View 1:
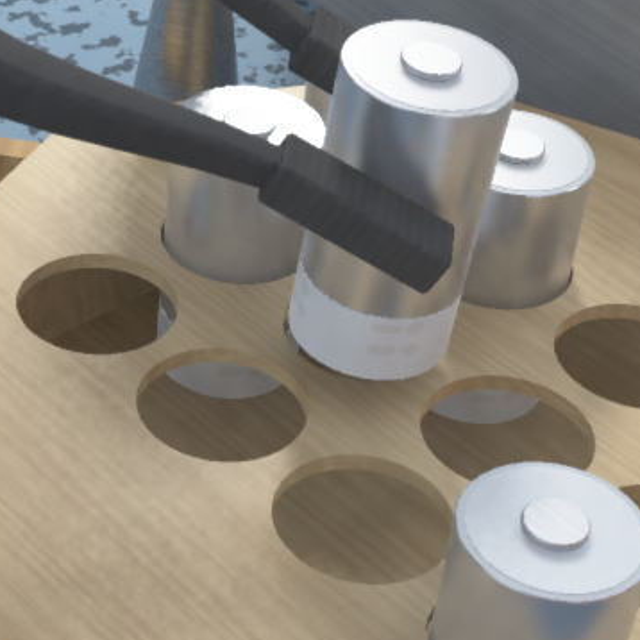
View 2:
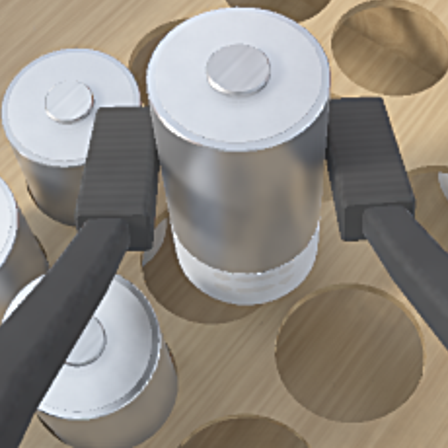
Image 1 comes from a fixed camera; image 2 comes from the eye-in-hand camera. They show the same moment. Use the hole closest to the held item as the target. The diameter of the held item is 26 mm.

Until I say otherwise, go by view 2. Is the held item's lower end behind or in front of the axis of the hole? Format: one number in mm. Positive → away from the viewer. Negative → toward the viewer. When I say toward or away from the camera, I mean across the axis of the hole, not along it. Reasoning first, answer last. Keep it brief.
View 2: tip at [246, 242], hole at [211, 257]
View 1: tip at [367, 328], hole at [364, 328]
Let g be the gap along the axis, d the offset away from view 2's camera, and s the offset to the right in view 2
s ≈ 6.7 mm
In view 2 it looks 2.0 mm out along the axis: 0.41 g + 0.91 d - 0.04 s = 2.0
In view 1 it looks 0.1 mm out along the axis: 0.78 g + 0.04 d - 0.62 s = 0.1
Solving: g = 5.5 mm, d = 0.0 mm
=> 0.0
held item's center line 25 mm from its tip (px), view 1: [397, 204]
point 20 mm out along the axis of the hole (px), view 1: [379, 231]
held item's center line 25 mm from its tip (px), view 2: [242, 169]
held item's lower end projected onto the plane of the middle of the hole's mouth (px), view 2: [247, 253]
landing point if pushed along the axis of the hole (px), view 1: [363, 354]
